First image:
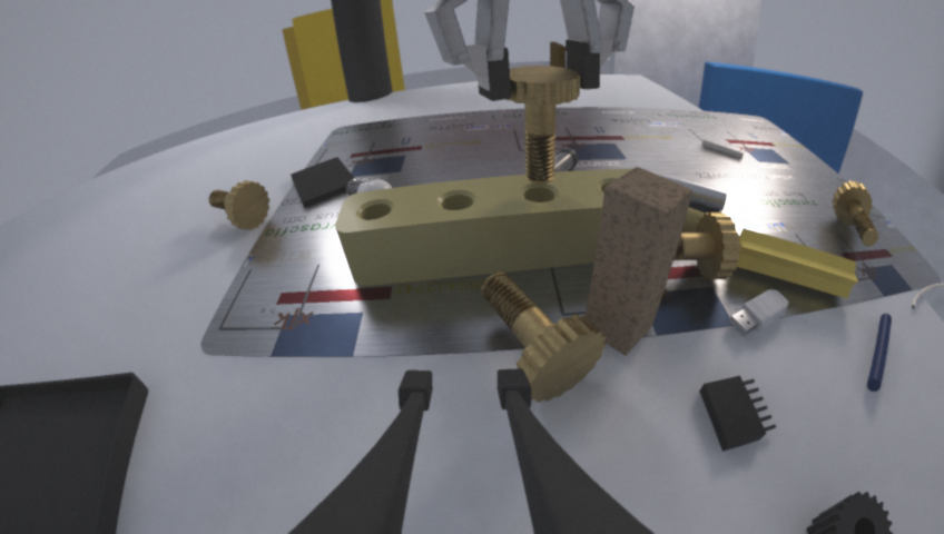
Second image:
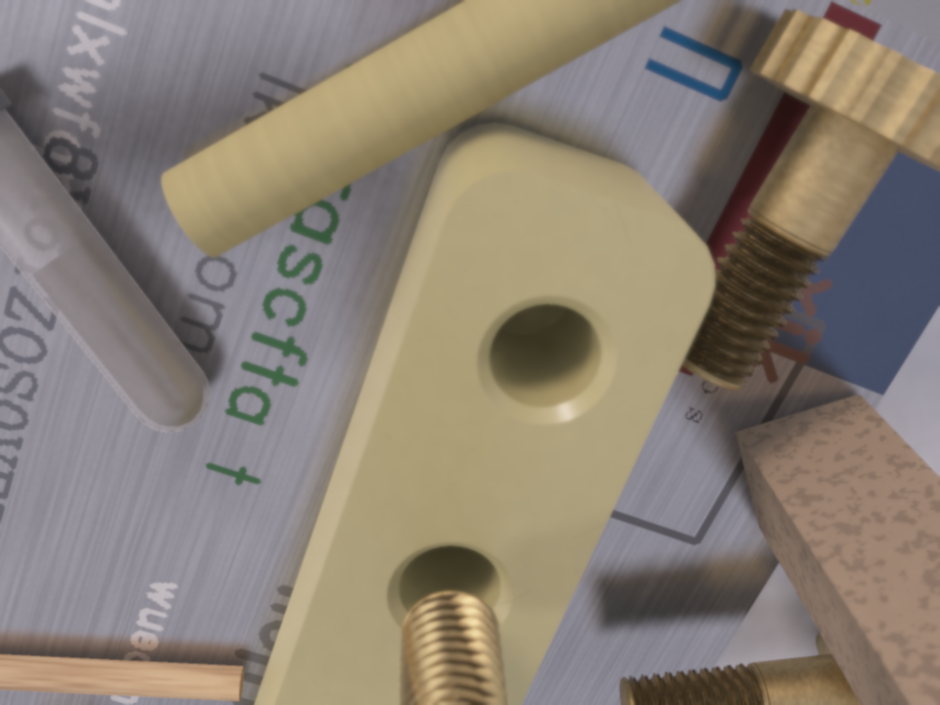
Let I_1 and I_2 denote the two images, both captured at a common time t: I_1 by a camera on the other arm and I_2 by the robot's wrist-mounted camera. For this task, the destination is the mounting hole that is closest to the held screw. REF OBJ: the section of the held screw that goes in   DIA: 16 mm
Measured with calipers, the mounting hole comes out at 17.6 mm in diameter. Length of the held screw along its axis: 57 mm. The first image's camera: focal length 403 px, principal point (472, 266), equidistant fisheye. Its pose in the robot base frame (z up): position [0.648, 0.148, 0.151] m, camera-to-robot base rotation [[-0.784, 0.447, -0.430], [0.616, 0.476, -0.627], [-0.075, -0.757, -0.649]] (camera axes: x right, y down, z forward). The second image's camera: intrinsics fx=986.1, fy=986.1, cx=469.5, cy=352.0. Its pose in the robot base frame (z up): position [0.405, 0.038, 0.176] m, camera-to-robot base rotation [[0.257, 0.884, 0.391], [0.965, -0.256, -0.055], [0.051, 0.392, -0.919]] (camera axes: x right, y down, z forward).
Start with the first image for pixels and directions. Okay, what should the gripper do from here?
It's lined up and straight, so slide it straight in.
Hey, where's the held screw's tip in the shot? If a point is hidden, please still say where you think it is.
(539, 177)
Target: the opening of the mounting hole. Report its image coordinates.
(539, 192)
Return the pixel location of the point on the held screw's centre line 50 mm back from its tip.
(540, 88)
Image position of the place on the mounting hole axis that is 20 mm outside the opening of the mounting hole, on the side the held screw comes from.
(539, 159)
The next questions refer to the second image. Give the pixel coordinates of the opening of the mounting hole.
(450, 595)
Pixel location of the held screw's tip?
(450, 628)
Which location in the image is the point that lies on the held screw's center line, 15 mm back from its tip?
(453, 694)
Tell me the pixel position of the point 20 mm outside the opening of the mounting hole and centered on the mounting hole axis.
(454, 677)
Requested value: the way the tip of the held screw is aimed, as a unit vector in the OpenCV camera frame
[-0.05, -0.39, 0.92]
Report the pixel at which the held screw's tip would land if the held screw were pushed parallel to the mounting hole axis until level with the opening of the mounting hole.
(448, 594)
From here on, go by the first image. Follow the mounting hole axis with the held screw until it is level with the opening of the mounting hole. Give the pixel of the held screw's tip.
(539, 191)
